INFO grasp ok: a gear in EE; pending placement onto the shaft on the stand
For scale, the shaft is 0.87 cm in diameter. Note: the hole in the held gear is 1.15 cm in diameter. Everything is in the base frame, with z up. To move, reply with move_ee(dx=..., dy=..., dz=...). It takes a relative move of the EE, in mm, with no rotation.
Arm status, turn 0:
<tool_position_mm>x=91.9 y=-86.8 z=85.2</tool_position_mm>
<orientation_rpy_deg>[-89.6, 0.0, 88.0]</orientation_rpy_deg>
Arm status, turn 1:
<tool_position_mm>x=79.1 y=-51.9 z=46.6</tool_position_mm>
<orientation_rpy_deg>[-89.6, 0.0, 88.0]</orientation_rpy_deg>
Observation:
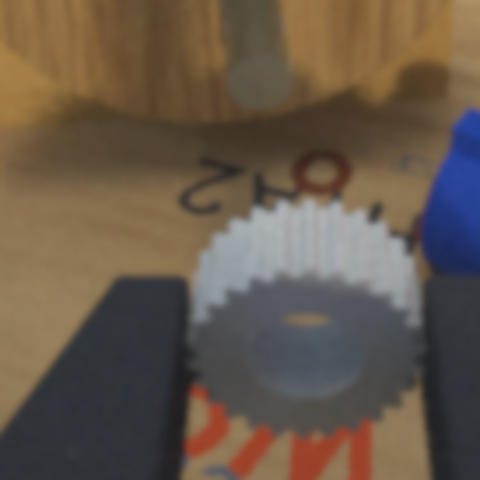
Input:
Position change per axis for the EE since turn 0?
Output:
x=-12.8 y=34.9 z=-38.6
